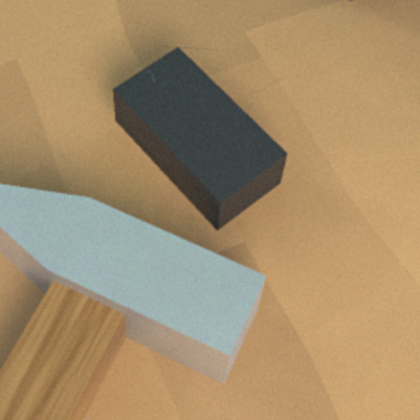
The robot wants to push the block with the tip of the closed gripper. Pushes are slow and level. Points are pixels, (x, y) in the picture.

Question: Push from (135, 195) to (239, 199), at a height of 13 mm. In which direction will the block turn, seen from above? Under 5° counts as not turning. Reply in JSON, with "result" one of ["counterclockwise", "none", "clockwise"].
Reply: {"result": "counterclockwise"}

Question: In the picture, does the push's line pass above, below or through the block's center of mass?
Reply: Below it

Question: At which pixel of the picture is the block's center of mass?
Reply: (197, 136)
